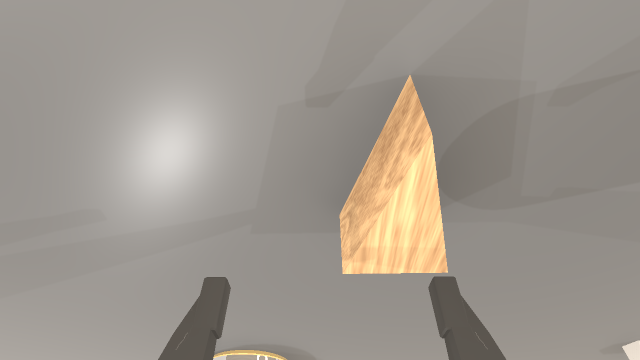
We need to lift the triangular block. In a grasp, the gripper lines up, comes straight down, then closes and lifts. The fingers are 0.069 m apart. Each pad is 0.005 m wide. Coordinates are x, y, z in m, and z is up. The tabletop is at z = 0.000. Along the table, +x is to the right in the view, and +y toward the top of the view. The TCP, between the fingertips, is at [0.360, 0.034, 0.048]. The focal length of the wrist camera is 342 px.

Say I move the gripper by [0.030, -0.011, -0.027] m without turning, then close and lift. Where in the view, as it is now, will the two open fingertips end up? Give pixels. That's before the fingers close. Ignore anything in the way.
[316, 235] and [479, 234]

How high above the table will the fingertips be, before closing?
0.021 m

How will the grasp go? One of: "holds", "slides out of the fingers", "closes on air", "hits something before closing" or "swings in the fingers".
holds

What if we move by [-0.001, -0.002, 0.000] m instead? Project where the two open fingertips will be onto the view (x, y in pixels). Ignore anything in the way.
[226, 284] and [424, 284]

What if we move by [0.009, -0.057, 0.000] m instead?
[271, 342] and [420, 342]

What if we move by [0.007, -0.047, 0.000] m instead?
[265, 334] and [421, 334]

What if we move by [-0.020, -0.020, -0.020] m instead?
[199, 263] and [361, 262]

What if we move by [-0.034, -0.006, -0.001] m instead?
[139, 286] and [331, 285]
